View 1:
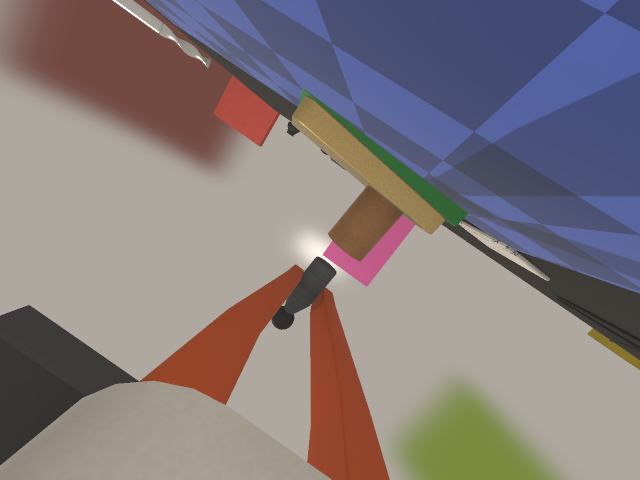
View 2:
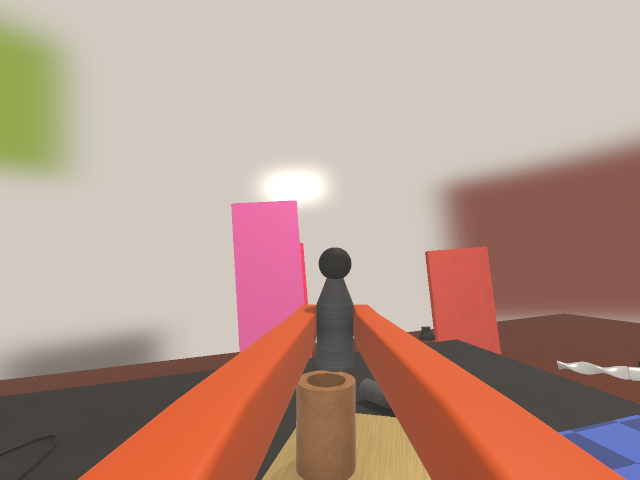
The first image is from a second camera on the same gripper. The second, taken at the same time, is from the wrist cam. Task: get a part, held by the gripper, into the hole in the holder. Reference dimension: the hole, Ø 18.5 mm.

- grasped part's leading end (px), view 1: (326, 264)
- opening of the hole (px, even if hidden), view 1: (344, 246)
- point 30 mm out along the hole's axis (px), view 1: (315, 281)
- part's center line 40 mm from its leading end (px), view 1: (285, 314)
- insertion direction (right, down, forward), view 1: [0.62, -0.75, -0.21]
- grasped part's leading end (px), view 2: (335, 364)
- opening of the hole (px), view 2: (326, 379)
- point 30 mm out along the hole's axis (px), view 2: (326, 315)
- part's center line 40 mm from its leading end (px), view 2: (335, 269)
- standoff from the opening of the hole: 11.9 mm
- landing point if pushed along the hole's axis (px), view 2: (334, 394)
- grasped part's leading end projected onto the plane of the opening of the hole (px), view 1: (339, 249)

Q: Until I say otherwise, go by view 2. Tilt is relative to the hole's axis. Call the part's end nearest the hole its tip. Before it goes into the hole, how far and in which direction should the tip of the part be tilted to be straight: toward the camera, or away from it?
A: 4° toward the camera

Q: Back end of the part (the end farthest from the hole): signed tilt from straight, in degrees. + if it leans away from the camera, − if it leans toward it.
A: -4°

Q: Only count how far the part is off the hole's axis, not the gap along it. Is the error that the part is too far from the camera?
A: No

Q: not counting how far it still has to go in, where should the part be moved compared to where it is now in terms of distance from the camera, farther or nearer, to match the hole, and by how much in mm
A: farther, 16.7 mm

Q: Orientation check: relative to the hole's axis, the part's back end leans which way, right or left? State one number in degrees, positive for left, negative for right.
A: 0

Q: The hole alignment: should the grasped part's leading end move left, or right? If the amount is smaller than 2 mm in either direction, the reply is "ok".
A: left

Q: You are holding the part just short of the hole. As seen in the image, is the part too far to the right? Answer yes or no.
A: Yes
